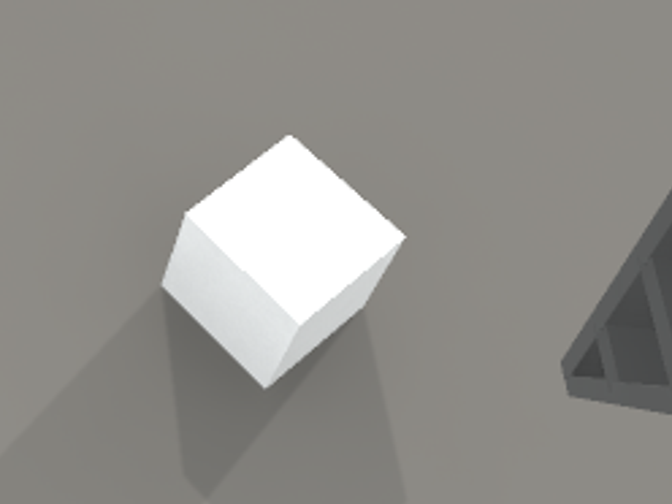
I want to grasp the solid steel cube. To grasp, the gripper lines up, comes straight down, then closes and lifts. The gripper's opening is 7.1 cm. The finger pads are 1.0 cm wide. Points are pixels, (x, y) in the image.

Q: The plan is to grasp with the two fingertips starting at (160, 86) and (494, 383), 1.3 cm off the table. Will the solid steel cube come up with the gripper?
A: Yes
